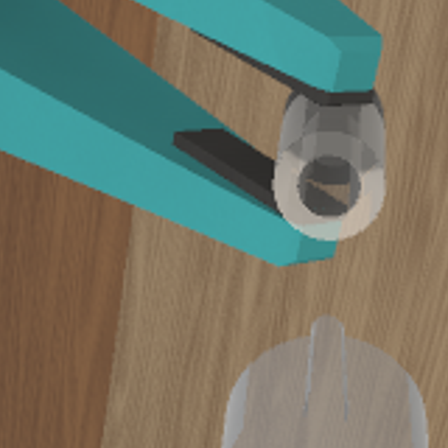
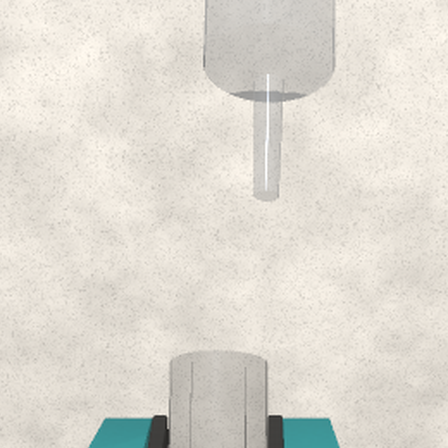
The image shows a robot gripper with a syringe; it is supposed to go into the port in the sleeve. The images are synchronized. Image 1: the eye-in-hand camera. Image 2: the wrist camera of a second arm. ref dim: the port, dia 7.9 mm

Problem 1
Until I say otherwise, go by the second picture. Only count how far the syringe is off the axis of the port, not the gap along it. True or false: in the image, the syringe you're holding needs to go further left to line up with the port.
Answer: True

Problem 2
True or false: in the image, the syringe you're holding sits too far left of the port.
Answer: False

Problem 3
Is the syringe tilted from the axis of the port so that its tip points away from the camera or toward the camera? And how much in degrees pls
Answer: Toward, 1°

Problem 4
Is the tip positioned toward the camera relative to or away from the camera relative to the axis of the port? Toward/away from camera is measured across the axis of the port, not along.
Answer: Away
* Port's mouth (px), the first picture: [329, 186]
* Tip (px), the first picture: [327, 330]
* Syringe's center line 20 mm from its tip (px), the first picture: [326, 417]
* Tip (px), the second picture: [266, 196]
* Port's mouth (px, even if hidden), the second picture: [219, 364]
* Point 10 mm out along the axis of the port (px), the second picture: [219, 297]
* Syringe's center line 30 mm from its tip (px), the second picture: [270, 18]
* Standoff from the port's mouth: 26.6 mm
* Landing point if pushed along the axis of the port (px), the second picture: [266, 367]
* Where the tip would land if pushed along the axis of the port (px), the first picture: [333, 241]

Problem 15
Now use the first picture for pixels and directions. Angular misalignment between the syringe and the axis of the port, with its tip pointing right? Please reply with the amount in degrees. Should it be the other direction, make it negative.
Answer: -1

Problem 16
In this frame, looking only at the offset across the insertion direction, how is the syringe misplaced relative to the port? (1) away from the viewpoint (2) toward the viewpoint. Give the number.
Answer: 1

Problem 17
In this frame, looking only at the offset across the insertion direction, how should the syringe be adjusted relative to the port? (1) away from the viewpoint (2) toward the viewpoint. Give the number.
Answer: 2
